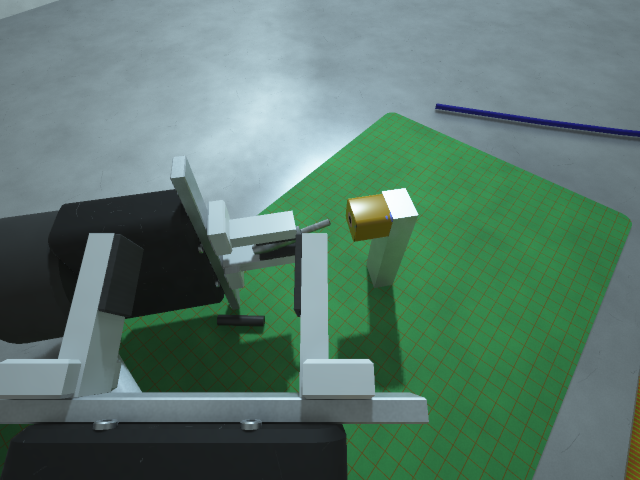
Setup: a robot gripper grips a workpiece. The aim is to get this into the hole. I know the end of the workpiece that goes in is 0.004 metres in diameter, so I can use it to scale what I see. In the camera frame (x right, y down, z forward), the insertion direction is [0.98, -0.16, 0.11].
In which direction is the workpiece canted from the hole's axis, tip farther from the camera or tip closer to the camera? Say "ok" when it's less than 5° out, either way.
closer
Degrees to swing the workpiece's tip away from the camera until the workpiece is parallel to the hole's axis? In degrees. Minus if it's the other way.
8
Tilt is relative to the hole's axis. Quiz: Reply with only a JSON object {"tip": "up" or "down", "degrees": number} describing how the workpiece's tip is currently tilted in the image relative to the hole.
{"tip": "up", "degrees": 12}
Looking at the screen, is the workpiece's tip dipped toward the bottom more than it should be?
No
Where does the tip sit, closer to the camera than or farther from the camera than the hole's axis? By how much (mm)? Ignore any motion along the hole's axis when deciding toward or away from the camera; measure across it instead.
Hard to tell from this view: somewhere between 4 mm closer and 8 mm farther. A closer look or another angle would help.
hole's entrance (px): (350, 219)
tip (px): (330, 221)
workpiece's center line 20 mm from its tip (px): (297, 233)
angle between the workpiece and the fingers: 15°
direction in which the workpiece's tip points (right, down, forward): [0.94, -0.35, -0.05]
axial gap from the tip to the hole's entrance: 12 mm
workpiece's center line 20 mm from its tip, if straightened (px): (295, 226)
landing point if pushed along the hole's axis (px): (350, 218)
